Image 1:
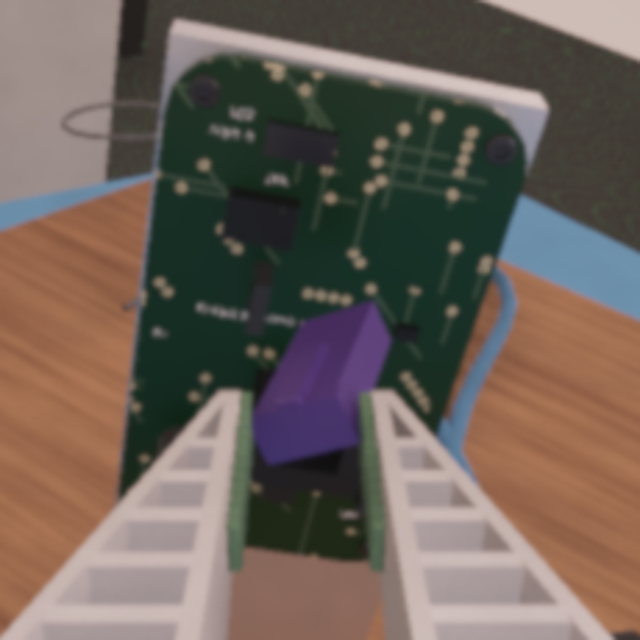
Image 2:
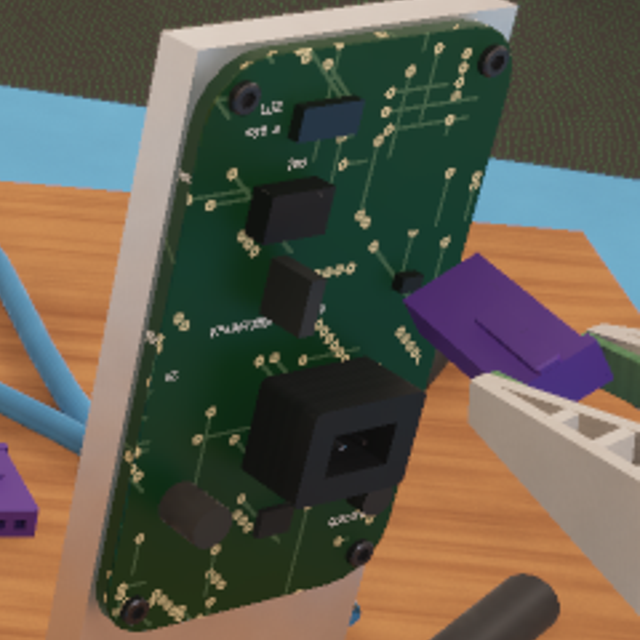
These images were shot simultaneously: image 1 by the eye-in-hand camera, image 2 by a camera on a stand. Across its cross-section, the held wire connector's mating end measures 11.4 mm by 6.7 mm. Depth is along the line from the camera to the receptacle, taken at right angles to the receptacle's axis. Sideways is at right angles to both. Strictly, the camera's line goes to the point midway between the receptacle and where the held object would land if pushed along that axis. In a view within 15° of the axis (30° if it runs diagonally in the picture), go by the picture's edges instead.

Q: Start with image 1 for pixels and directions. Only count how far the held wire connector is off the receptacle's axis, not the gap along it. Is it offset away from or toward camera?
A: Toward
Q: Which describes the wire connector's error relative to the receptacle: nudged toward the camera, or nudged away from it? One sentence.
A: It's nudged toward the camera.
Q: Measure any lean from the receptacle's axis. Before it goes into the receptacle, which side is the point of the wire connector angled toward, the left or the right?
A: It's angled toward the right.
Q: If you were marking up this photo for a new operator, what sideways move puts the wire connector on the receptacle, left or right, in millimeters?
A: Left, 6.7 mm
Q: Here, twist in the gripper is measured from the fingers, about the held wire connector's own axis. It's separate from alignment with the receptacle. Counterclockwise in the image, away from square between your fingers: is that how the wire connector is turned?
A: Yes
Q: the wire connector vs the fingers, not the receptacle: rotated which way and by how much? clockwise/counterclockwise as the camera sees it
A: counterclockwise, 25°
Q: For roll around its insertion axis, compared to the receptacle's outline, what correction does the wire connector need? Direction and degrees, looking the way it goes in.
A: Clockwise 37°
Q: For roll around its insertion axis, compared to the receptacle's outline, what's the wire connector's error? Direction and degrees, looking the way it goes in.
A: Counterclockwise 37°
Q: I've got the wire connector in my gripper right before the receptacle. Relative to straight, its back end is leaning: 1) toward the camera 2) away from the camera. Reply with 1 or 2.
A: 1
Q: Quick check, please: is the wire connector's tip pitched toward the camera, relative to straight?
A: No
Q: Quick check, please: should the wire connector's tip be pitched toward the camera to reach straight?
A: Yes
